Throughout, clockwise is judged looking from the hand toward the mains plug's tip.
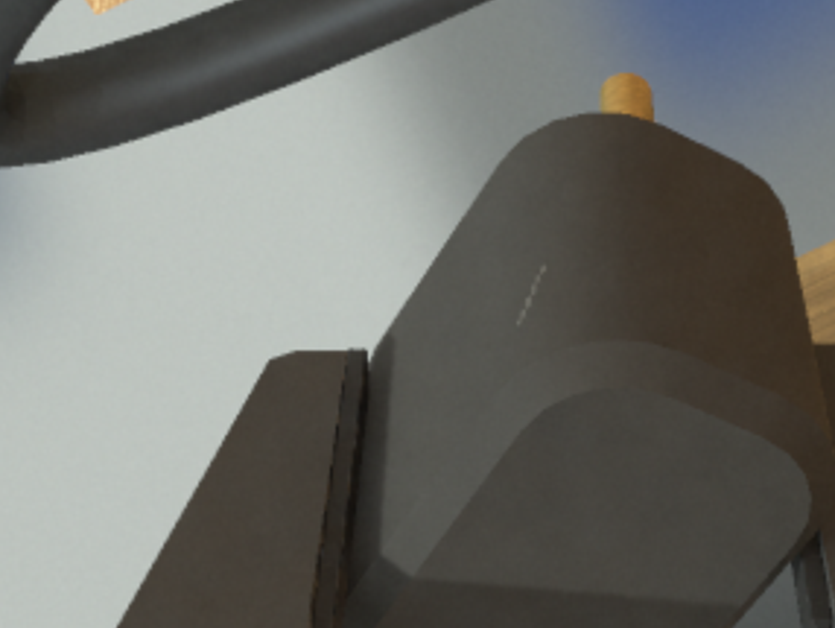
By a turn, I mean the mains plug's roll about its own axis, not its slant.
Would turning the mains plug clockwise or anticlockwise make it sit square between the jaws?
Anticlockwise
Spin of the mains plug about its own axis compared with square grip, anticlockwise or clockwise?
Clockwise
